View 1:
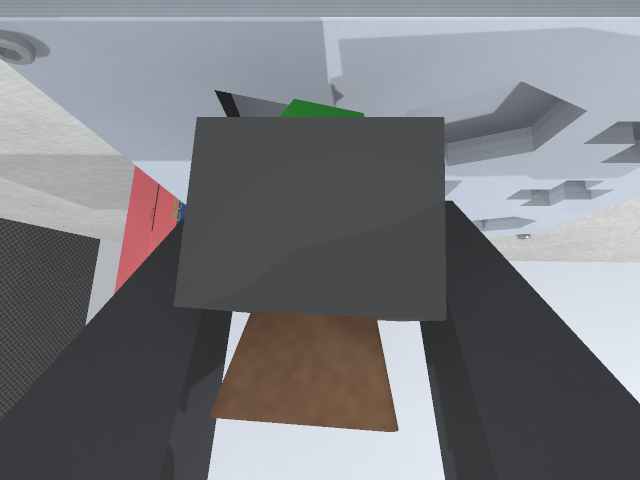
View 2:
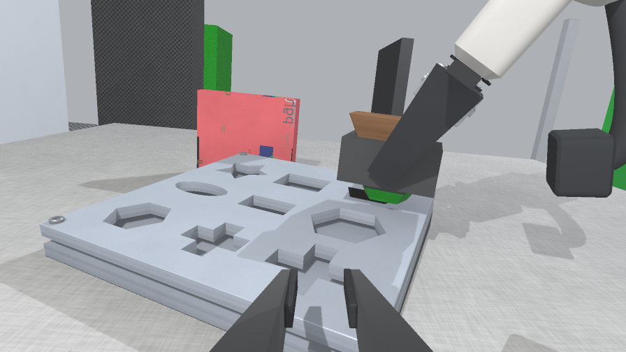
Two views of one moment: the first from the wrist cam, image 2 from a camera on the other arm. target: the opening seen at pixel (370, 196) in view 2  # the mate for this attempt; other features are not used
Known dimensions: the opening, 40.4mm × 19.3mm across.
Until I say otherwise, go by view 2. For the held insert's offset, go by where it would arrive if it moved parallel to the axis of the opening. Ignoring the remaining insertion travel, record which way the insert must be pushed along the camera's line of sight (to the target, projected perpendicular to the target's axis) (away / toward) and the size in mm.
Away, 16.8 mm

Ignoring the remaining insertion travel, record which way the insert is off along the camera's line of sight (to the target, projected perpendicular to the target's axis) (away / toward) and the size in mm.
Toward, 16.8 mm

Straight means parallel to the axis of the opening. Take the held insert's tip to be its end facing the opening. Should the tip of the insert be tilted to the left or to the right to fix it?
The tip should be tilted to the right.

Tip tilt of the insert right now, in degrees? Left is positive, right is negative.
+2°

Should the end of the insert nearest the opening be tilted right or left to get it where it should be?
right

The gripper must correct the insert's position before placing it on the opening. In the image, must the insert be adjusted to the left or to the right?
To the left

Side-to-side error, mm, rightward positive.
9.2 mm

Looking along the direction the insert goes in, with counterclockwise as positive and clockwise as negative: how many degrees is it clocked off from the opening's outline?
5°

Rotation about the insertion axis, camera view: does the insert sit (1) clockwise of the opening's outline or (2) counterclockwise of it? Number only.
2

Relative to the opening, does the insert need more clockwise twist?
Yes.

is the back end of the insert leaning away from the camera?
yes

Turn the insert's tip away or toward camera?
away

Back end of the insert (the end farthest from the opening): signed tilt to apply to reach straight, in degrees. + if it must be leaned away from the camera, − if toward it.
-3°
